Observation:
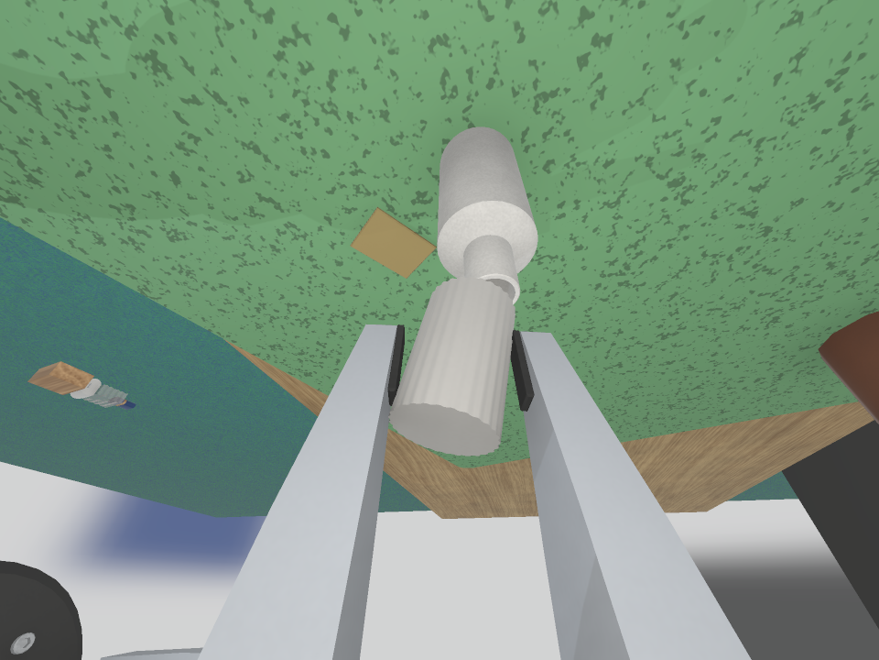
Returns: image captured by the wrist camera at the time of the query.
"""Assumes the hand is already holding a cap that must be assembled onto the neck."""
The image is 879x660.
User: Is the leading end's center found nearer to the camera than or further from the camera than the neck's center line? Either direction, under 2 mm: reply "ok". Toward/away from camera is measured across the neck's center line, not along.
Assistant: nearer

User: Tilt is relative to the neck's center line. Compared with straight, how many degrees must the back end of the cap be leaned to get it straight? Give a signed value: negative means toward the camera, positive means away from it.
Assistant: +3°

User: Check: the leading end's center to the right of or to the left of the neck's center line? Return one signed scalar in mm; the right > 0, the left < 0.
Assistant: -5.5

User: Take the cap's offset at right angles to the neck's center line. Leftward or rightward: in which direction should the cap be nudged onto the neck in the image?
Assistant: Rightward
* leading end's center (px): [471, 310]
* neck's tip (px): [492, 295]
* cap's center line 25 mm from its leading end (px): [447, 411]
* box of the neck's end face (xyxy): [465, 274, 520, 313]
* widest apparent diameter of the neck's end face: 55 px
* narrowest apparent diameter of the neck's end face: 39 px
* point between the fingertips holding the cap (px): [457, 335]
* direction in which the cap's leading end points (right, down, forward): [0.23, -0.75, 0.63]
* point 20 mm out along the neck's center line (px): [499, 354]
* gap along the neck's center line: 15.3 mm
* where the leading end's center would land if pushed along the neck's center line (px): [468, 265]
